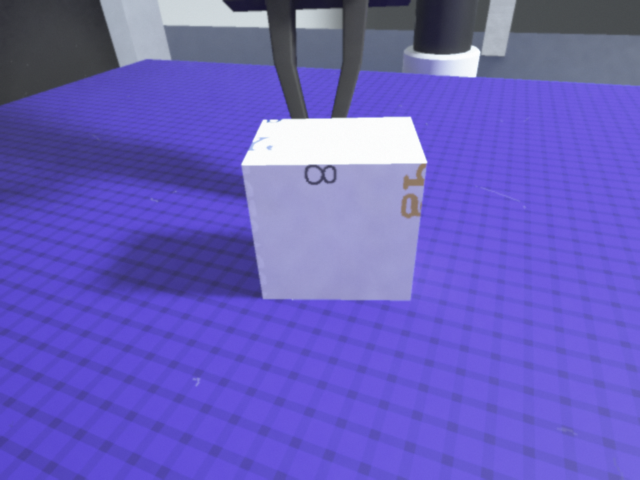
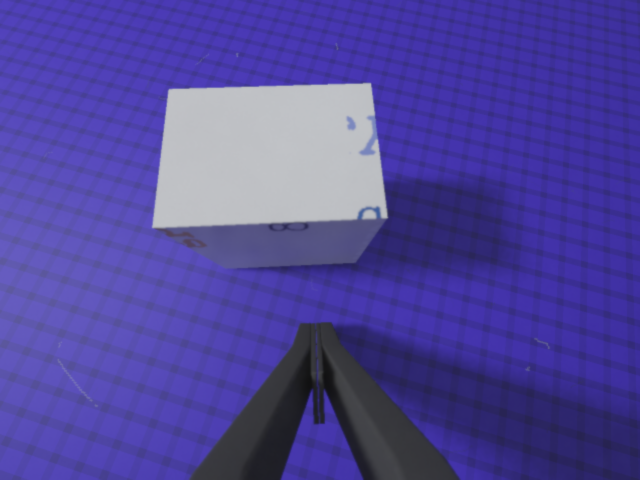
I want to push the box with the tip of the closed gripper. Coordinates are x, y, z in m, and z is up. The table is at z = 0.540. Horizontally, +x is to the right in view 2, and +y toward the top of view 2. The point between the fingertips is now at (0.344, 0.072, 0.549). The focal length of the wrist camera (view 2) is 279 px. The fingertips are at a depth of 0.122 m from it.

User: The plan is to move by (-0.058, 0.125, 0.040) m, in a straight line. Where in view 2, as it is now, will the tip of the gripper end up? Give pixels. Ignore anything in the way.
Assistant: (180, 32)

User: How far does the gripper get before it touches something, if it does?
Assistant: About 0.031 m
